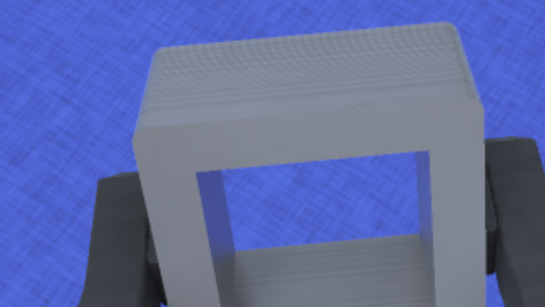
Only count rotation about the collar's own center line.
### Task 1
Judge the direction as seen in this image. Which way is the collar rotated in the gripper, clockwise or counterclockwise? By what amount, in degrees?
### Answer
0°
